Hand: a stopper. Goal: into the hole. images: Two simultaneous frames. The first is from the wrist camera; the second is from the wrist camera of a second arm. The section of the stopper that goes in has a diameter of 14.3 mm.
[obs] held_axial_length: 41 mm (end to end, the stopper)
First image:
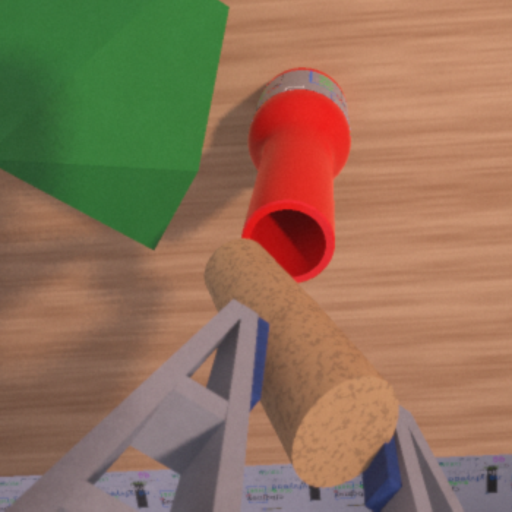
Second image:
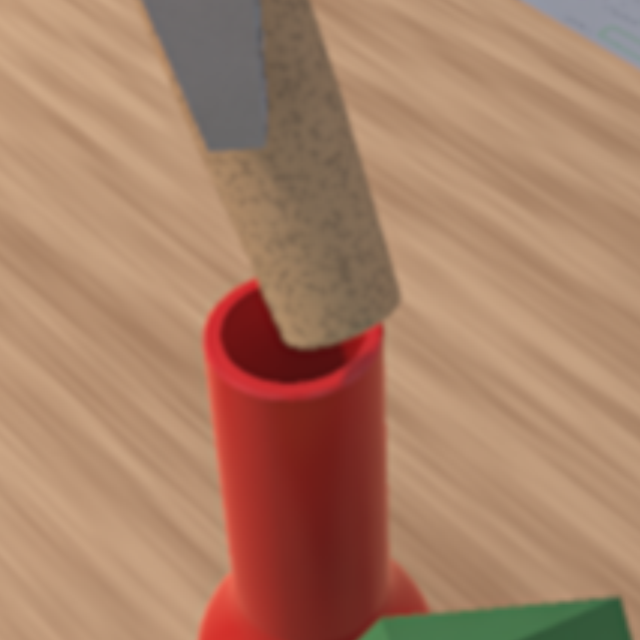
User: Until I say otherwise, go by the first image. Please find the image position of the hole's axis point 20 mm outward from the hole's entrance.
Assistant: x=280, y=307
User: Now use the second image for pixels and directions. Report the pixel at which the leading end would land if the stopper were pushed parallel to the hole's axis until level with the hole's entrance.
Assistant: x=345, y=379
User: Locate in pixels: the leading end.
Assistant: x=342, y=315
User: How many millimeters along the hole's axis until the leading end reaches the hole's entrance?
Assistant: 9.2 mm
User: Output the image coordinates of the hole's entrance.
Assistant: x=293, y=329
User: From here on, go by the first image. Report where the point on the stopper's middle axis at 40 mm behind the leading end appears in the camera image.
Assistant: x=343, y=425
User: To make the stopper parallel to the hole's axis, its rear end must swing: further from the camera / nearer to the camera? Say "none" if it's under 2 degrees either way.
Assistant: further
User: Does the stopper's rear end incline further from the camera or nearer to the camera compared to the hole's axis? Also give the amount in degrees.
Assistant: nearer, 7 degrees
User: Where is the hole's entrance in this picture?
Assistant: x=287, y=243
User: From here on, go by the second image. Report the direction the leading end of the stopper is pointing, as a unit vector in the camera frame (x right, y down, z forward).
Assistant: [0.31, 0.89, 0.35]
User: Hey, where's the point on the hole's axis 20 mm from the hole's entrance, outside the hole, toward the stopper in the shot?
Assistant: x=282, y=183
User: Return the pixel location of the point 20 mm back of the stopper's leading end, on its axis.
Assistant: x=271, y=127
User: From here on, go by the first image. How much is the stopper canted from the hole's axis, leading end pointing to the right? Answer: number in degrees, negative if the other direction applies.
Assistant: -27
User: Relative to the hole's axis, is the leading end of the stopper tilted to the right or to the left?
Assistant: left
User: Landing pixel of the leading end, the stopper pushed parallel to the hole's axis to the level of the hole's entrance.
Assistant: x=242, y=243
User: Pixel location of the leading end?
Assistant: x=236, y=269
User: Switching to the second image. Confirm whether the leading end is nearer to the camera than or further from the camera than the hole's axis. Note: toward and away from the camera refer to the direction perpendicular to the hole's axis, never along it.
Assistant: nearer
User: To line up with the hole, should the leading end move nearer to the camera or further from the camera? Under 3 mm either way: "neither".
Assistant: further
